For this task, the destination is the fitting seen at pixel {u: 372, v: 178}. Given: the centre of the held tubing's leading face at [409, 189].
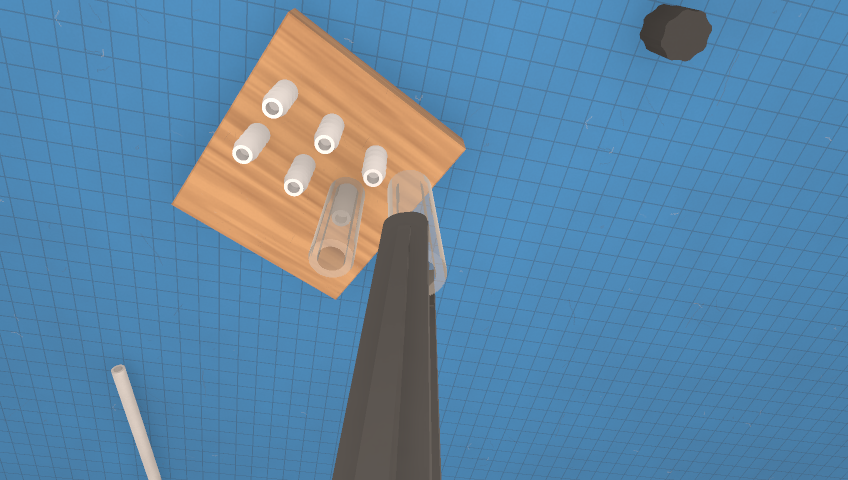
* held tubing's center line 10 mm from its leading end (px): [410, 203]
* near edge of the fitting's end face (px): [373, 169]
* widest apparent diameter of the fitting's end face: 19 px
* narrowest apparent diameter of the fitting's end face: 18 px
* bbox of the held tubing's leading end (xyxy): [387, 169, 431, 209]
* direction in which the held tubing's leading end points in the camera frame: [-0.06, -0.50, 0.86]
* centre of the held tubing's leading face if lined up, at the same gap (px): [370, 193]
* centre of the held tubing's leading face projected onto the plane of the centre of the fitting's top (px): [409, 175]
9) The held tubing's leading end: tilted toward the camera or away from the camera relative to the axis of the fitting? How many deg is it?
0°
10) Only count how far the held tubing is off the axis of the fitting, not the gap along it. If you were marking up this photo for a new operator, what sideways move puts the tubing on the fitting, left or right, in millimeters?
Left, 12.8 mm
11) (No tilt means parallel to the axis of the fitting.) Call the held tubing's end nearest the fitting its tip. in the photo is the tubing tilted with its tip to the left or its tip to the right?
left
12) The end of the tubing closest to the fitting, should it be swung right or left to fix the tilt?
It should be swung right.
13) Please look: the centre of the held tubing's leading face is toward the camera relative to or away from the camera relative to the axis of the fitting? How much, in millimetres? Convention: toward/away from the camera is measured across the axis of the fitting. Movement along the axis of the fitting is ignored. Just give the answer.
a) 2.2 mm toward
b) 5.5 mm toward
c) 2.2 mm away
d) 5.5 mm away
a
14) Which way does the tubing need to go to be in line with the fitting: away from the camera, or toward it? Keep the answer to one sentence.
It needs to go away from the camera.
